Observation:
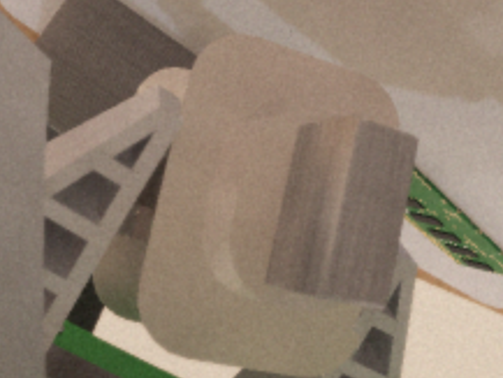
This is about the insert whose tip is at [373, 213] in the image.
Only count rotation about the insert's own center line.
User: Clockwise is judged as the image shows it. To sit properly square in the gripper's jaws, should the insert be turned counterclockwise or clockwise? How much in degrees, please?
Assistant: Clockwise, 15 degrees

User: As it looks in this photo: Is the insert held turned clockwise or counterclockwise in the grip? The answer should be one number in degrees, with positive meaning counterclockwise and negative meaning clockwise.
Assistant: +15

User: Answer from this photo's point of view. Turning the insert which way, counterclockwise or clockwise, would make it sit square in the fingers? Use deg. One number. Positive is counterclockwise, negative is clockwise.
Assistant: -15

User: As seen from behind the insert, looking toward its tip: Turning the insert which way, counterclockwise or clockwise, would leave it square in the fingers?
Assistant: Counterclockwise
